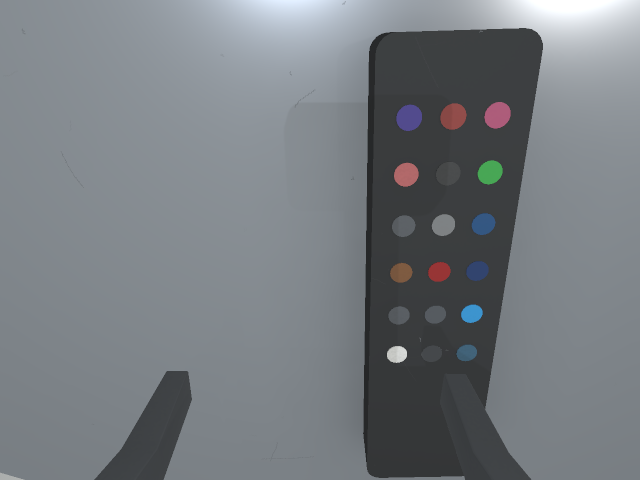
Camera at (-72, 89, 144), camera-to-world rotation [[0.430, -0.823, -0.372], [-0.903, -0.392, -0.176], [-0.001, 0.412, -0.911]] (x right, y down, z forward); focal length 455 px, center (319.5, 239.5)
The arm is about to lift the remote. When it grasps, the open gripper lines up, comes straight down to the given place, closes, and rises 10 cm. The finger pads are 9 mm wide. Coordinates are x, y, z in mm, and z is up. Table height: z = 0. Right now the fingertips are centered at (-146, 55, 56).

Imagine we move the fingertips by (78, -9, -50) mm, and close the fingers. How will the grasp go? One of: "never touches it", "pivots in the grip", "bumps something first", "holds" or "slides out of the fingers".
holds

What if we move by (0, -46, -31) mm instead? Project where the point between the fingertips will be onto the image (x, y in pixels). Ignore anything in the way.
(442, 366)
